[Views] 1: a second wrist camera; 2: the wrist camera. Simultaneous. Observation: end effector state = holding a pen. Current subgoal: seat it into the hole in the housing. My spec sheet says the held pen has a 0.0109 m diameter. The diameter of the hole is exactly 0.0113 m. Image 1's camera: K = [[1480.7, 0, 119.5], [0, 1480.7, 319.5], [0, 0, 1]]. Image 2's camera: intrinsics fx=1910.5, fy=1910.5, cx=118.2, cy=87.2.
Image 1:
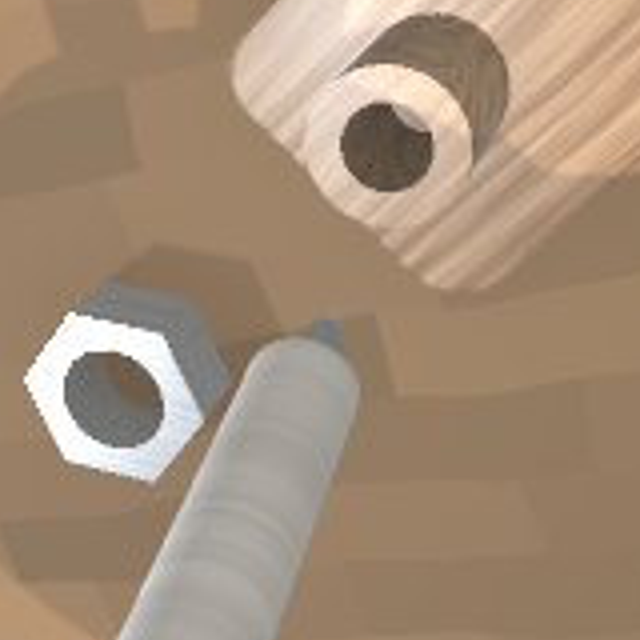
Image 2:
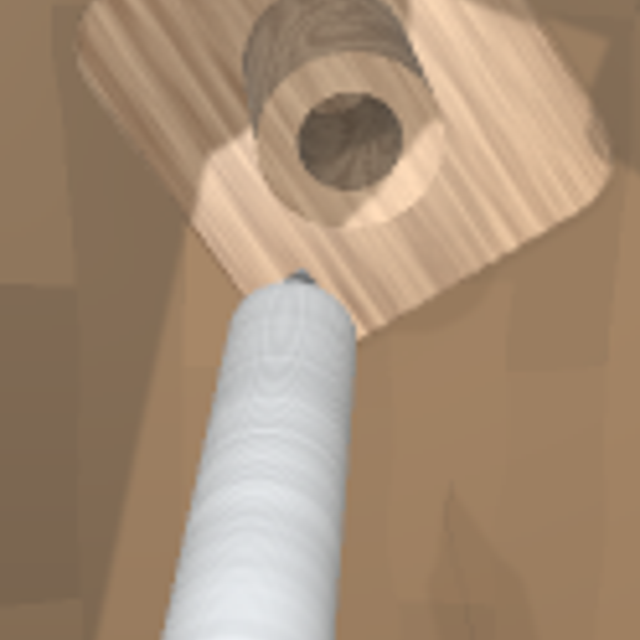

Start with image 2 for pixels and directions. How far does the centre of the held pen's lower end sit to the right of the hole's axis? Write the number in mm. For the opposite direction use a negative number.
-7.6
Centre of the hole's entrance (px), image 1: x=386, y=147
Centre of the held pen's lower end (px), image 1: x=333, y=314
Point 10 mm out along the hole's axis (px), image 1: x=365, y=174
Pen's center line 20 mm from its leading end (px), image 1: x=285, y=429
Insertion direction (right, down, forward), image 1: [0.39, -0.40, 0.83]
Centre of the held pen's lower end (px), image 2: x=302, y=273
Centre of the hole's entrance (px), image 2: x=350, y=141
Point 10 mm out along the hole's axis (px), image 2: x=360, y=176
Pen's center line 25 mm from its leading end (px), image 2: x=282, y=409
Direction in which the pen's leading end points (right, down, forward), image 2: [0.15, -0.33, 0.93]
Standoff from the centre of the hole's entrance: 32.4 mm
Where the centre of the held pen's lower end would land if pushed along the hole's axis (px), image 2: x=277, y=146
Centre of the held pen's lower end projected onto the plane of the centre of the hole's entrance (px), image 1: x=405, y=208

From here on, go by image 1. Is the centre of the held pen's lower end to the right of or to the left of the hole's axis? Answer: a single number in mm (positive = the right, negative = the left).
2.8

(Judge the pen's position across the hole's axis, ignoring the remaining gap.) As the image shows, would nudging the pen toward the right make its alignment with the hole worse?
Yes
